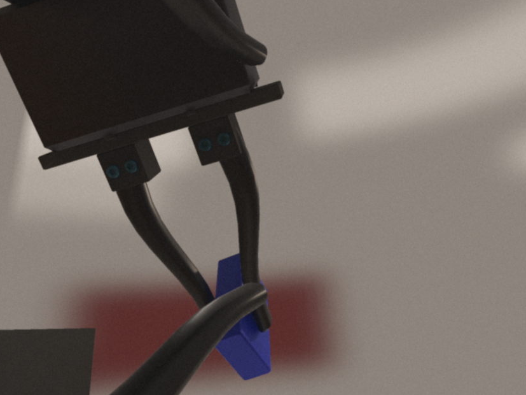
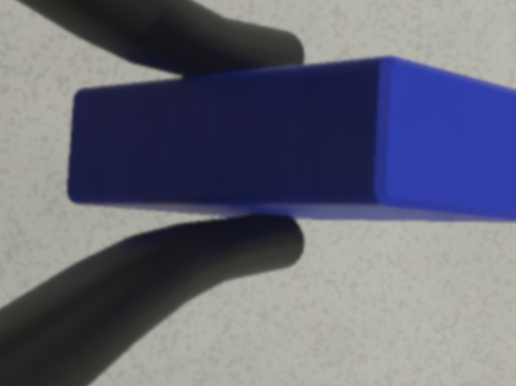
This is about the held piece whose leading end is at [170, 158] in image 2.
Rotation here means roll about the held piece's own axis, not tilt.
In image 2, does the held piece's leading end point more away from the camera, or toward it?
away

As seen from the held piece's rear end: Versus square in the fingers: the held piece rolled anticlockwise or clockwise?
clockwise
